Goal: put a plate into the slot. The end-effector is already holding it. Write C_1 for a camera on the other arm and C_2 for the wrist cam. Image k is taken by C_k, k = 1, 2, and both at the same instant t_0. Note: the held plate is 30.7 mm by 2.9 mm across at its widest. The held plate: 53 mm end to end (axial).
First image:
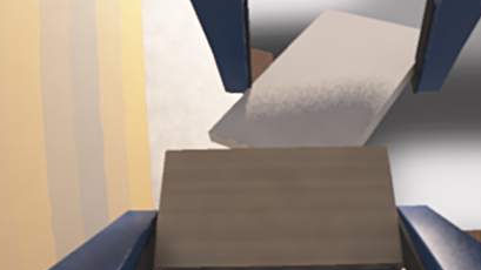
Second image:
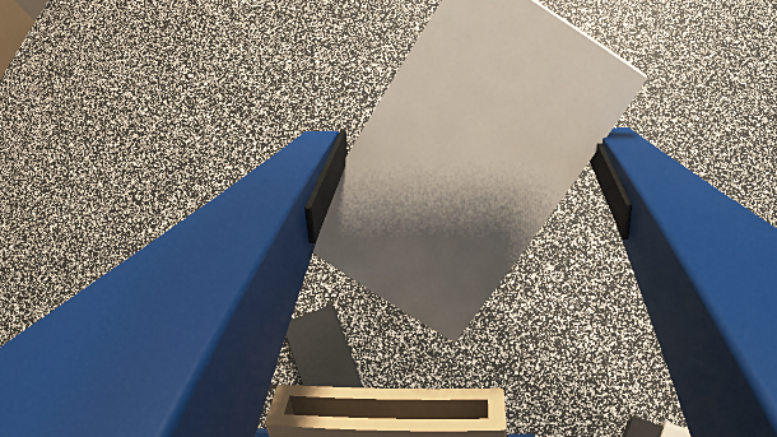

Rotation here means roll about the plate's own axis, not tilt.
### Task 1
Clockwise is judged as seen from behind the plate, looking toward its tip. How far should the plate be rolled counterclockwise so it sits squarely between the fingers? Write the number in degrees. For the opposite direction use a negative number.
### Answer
9
